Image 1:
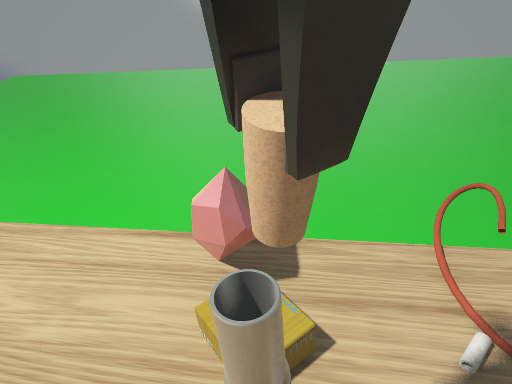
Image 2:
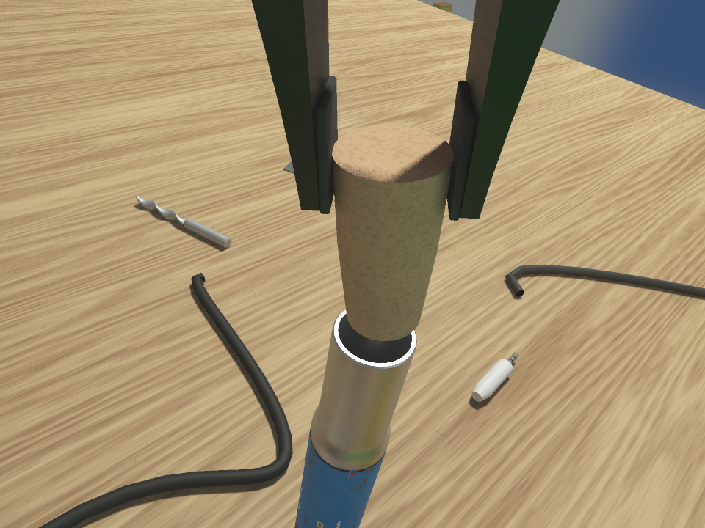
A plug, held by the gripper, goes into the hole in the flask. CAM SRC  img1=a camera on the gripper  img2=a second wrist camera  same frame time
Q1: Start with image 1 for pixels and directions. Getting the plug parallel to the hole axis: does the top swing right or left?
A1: left
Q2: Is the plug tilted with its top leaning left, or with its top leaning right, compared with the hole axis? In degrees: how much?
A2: 4 deg right
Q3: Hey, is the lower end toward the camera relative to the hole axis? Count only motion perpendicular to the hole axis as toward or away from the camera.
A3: no
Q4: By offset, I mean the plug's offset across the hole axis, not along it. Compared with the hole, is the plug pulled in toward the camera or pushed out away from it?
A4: Pushed out
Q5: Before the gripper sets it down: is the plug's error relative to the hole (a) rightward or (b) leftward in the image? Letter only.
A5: a
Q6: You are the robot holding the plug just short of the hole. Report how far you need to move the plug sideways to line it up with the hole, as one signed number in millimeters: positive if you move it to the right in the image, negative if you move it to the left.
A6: -12 mm
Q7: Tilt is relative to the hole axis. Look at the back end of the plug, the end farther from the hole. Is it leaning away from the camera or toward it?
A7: Toward it
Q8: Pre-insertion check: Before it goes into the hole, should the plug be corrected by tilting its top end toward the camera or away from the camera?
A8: Its top end should be tilted 7° away from the camera.
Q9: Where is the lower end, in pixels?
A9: (278, 227)
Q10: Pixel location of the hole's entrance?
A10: (245, 294)
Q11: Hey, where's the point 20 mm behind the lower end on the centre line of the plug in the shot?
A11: (281, 173)
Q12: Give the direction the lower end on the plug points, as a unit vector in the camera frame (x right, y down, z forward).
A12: [0.00, 0.77, 0.64]
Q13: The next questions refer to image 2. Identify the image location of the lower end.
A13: (383, 313)
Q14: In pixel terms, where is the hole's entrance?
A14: (375, 333)
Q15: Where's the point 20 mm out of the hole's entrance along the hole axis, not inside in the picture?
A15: (389, 277)
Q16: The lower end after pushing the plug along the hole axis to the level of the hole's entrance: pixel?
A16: (367, 373)
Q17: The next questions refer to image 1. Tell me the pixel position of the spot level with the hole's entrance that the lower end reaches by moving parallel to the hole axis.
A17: (281, 277)
